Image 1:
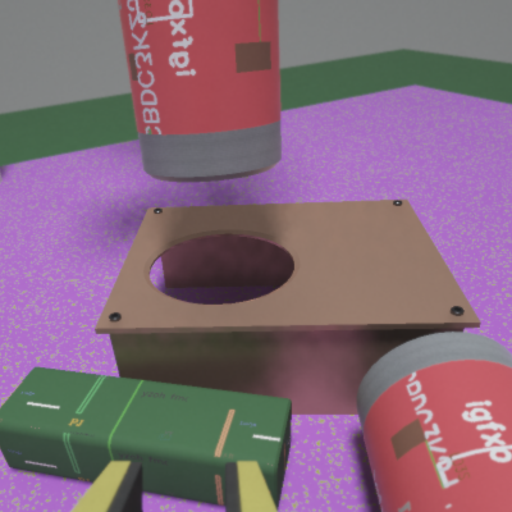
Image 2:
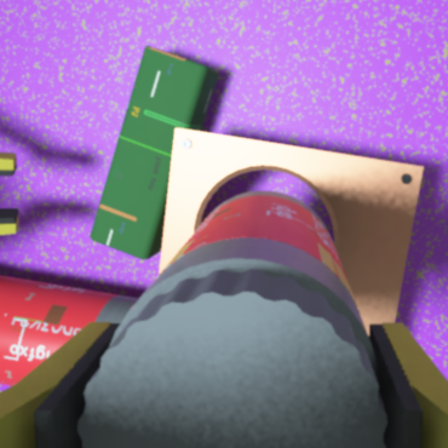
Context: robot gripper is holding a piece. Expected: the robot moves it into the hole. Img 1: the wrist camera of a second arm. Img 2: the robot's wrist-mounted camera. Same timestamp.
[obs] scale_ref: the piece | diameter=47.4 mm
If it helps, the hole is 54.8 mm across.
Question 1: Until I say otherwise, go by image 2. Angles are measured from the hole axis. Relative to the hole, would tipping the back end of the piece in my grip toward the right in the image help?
No
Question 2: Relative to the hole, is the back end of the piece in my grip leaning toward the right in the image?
Yes
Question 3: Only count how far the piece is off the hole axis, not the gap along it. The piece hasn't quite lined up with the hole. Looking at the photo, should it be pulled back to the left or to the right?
It should be pulled back to the left.
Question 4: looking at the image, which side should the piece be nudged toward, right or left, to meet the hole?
left
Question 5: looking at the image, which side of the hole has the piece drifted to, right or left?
right
